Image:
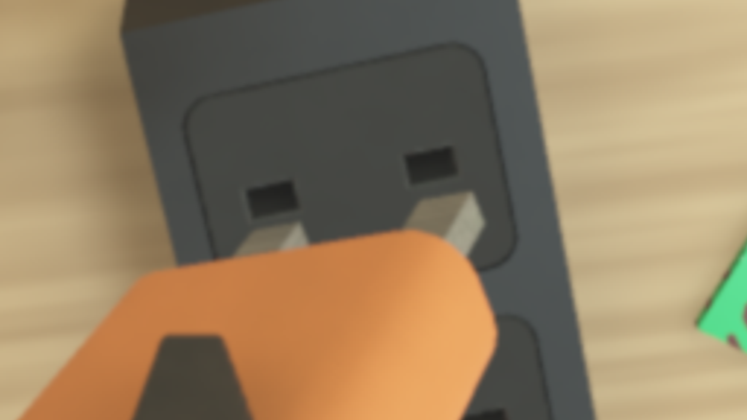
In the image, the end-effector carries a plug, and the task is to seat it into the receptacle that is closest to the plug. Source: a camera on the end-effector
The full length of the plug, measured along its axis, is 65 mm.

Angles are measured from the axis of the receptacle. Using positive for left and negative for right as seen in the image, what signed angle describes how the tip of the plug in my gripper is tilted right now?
-26°
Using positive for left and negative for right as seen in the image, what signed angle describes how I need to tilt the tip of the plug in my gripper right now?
26°
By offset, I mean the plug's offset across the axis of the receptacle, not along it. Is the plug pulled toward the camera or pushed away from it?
pulled
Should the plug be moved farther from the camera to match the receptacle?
Yes
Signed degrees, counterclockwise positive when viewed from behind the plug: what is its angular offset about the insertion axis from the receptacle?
+9
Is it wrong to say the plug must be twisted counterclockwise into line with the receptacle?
Yes
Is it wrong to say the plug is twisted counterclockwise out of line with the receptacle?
No
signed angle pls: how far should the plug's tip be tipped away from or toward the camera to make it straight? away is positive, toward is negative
+3°
